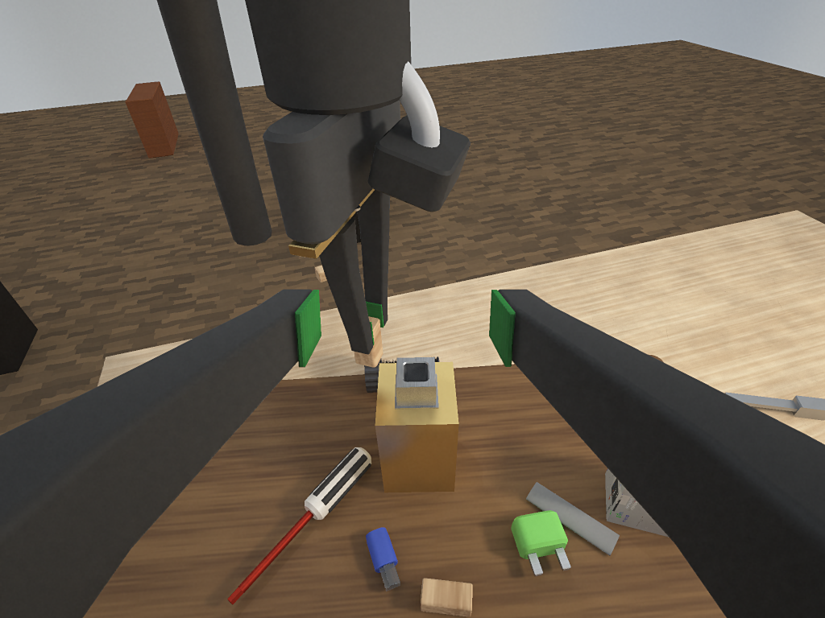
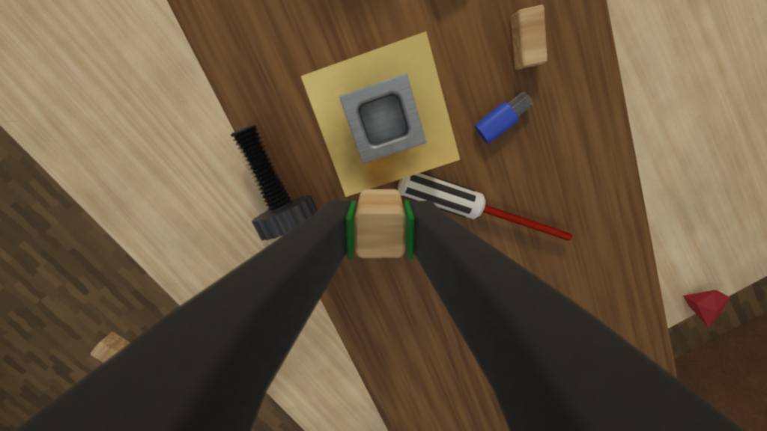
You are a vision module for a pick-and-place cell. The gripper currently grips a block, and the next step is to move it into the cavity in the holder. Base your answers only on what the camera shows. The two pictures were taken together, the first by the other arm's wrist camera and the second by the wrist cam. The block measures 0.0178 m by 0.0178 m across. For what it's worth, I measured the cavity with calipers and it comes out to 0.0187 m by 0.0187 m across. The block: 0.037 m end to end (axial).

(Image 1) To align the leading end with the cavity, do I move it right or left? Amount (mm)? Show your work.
Leading end at (369,358), cavity at (415,371)
Gap along the axis ≈ 1.3 mm
Pushed straight in, it lands at (369,359)
Its miss has a component of 44.9 px left
Scale that way ≈ 1.3 px/mm
Offset = 44.9 / 1.3 = 34.5 mm
So: Right, 34.5 mm
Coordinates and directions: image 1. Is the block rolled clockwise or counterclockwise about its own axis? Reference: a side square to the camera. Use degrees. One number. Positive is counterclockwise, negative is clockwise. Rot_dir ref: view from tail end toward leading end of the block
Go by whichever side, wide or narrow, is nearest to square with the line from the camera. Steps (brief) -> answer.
Across its leading end, its midline runs from (359,355) to (379,360)
Square to the camera, that would run from (359,359) to (379,356)
So it's rolled about 28° clockwise
So: -28
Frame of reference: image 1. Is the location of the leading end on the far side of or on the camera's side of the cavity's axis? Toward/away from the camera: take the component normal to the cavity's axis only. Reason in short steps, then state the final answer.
Leading end at (369,358), cavity at (415,371)
Gap along the axis ≈ 1.3 mm
Pushed straight in, it lands at (369,359)
Its miss has a component of 16.4 px away from the camera
Scale that way ≈ 0.97 px/mm
Offset = 16.4 / 0.97 = 16.9 mm
So: Far side
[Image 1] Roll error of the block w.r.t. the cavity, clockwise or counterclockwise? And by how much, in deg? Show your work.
Across its leading end, its midline runs from (359,355) to (379,360)
Matched to the cavity, that would run from (359,358) to (379,357)
So it's rolled about 18° clockwise
So: Clockwise, 18 degrees
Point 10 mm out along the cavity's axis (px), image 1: (415,362)
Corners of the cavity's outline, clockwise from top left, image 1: (403,362), (427,362), (428,380), (403,381)
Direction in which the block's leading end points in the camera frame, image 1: [0.03, 0.76, 0.65]
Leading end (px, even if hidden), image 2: (380,208)
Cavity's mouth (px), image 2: (383,120)
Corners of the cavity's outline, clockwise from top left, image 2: (355,105), (398,90), (411,134), (370,148)
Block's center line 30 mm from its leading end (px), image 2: (380,229)
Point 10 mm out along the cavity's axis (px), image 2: (384,120)
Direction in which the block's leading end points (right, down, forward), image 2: [-0.02, -0.28, 0.96]
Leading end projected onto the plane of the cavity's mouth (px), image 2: (380,207)
